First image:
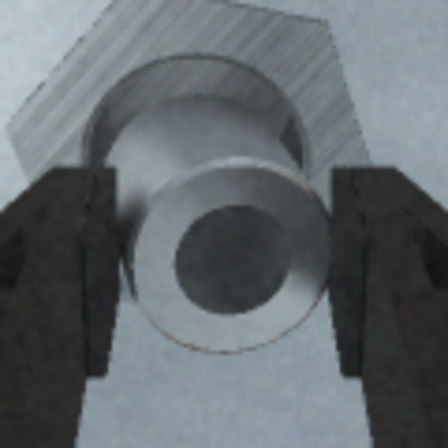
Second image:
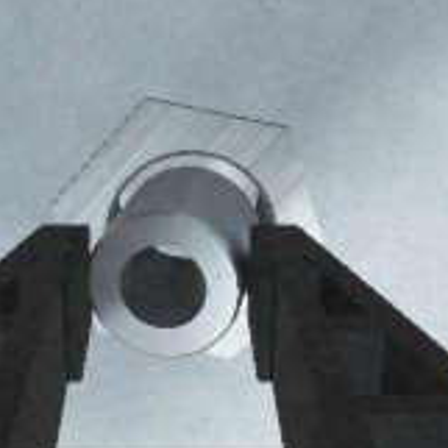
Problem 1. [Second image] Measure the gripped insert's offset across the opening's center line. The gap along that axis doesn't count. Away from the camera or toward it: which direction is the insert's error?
Toward the camera.
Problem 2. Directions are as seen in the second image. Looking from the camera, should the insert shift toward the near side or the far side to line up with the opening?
Far side
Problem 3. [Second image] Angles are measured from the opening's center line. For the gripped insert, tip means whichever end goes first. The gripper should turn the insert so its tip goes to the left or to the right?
So the tip goes to the left.
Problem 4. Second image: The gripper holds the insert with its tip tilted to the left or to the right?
The tip is tilted to the right.
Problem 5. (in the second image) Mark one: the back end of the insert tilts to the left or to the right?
left
